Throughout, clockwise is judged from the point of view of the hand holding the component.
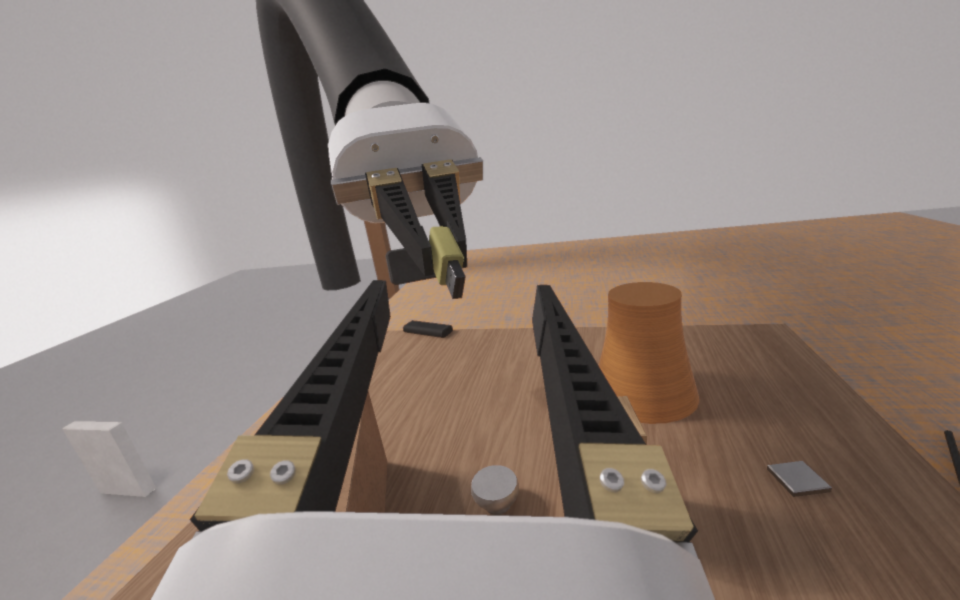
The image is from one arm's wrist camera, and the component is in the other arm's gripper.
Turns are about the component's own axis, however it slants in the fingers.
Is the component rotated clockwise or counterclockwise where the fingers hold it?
Counterclockwise
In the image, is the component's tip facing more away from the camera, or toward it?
Toward
